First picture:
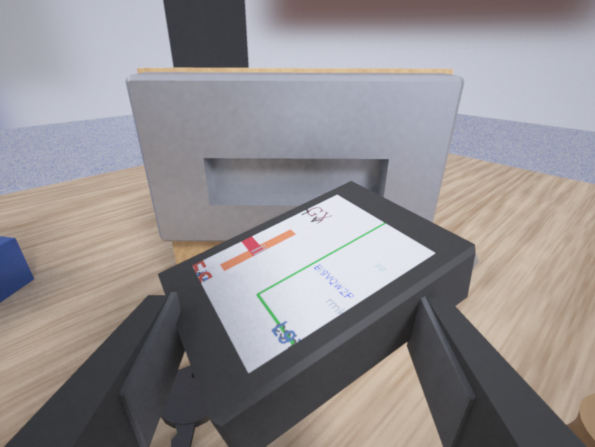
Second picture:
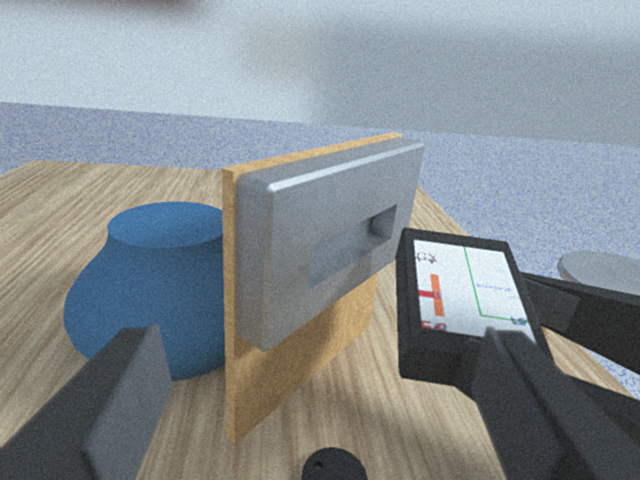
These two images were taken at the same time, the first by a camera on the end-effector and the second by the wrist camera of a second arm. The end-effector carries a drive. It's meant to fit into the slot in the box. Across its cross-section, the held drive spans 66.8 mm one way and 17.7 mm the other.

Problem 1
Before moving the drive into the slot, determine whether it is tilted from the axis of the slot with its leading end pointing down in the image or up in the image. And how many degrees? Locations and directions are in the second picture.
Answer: 14° down
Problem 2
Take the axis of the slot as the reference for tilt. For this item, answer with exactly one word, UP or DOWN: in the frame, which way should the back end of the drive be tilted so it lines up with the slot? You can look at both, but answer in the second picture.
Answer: DOWN
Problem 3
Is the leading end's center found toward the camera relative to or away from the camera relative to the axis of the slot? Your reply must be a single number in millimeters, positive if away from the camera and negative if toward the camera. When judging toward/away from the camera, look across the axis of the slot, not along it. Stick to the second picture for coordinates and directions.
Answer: -2.0
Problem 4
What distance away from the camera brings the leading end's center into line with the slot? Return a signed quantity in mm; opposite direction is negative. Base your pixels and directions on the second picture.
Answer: 2.0
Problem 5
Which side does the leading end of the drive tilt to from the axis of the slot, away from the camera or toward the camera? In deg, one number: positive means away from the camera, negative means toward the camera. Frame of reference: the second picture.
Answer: -28
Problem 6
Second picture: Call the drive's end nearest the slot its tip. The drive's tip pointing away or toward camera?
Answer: toward
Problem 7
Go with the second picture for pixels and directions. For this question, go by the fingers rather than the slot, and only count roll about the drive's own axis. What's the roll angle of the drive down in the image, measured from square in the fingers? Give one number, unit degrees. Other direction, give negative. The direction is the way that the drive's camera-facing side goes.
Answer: 12
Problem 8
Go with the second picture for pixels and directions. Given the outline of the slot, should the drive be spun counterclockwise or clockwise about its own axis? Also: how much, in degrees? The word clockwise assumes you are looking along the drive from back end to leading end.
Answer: 12° clockwise
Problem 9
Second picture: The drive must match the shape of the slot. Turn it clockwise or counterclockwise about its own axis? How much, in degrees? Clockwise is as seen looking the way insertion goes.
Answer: 12° clockwise
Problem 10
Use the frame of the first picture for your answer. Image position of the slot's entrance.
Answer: (296, 182)
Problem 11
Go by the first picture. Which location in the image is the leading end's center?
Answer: (269, 242)
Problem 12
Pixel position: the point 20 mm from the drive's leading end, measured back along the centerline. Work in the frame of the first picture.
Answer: (302, 276)
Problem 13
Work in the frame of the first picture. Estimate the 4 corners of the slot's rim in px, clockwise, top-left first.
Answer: (203, 158), (389, 158), (382, 206), (209, 205)
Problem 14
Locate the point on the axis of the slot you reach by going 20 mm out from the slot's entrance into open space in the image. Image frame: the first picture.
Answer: (295, 205)
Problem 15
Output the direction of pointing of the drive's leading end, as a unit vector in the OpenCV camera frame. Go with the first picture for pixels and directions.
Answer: [-0.51, -0.42, 0.75]
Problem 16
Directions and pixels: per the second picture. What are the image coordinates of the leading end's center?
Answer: (400, 292)
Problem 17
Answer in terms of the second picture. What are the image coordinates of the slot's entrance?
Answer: (358, 241)
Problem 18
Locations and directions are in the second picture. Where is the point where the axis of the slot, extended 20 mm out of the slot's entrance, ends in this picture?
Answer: (398, 257)
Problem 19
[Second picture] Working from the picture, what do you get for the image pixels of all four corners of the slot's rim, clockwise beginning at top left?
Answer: (311, 246), (397, 203), (391, 238), (308, 290)
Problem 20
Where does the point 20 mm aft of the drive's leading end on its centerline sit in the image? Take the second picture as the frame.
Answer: (450, 299)
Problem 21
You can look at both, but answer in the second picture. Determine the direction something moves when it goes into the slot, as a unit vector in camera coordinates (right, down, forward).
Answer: [-0.79, -0.32, 0.52]
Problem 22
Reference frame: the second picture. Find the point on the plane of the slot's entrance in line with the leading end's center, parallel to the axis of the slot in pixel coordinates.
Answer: (345, 268)
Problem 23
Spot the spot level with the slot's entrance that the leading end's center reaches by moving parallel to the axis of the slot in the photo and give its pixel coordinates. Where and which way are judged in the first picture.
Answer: (275, 207)
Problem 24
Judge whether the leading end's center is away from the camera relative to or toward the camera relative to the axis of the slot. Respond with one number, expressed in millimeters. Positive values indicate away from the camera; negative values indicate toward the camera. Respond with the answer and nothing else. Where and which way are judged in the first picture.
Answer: 10.9
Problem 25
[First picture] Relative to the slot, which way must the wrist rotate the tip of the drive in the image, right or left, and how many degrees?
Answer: Right, 31 degrees
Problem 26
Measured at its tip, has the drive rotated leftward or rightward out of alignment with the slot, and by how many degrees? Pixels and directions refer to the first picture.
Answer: Leftward, 31°
